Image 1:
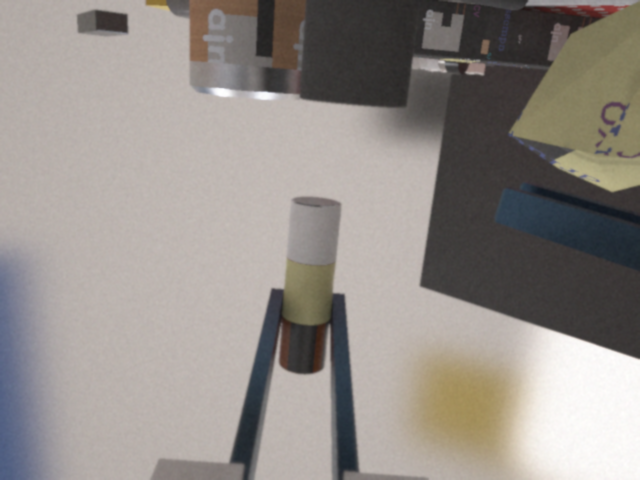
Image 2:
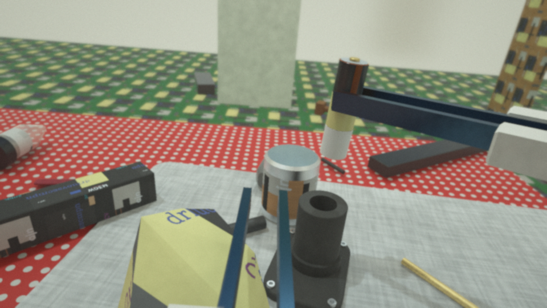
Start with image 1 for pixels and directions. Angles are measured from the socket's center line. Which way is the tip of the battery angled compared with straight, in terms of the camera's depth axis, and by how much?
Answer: Away from the camera, 3°
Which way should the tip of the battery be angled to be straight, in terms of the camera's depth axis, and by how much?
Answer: Toward the camera, 3°
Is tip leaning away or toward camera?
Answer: away
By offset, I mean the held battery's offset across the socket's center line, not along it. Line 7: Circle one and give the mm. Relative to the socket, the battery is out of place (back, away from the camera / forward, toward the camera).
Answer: Back, away from the camera, 2.4 mm
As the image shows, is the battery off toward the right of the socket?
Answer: No
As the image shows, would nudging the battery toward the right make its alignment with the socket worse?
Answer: No
